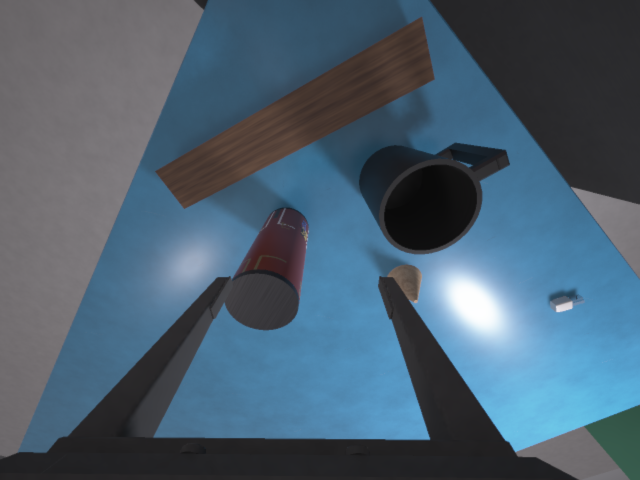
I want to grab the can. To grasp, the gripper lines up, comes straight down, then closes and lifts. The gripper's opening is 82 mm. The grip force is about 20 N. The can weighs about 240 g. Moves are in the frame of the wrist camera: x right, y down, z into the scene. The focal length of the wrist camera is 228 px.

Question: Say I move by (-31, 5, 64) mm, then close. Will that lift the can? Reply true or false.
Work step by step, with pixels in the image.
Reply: Open fingertips: (224, 273) and (321, 273)
Their height above the table: 100 mm
Way in: clear.
The fingers overlap it by 34 mm from their tips.
Width at the pads: 52 mm
Once gripped, the pads press on it head-on.
Weight: about 240 g
Center of mass: (277, 255), 3 mm horizontally from the middle of where it's gripped
The pads can hold that.
Answer: true

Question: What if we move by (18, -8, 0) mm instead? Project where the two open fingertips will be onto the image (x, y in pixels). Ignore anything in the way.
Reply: (264, 267) and (411, 267)

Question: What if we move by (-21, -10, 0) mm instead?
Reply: (195, 262) and (341, 262)

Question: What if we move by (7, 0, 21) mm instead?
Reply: (255, 275) and (381, 275)

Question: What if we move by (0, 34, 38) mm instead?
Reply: (252, 318) and (365, 319)
